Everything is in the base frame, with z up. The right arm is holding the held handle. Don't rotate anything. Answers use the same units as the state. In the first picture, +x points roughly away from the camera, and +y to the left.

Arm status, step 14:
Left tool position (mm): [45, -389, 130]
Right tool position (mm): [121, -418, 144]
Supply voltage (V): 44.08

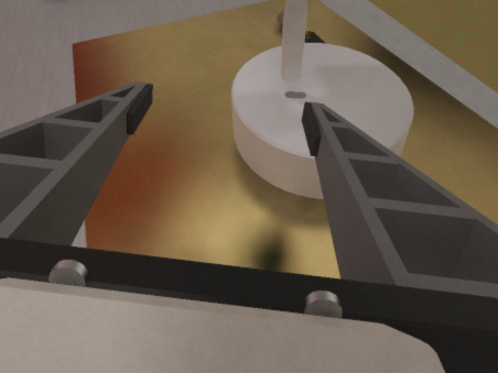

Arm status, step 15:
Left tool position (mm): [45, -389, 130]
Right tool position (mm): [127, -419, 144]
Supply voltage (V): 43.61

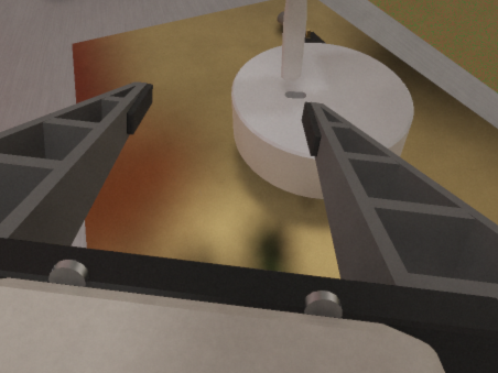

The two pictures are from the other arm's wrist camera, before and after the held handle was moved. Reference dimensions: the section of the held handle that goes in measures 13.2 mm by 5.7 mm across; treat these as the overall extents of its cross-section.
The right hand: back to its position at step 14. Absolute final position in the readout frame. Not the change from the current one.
[121, -418, 144]
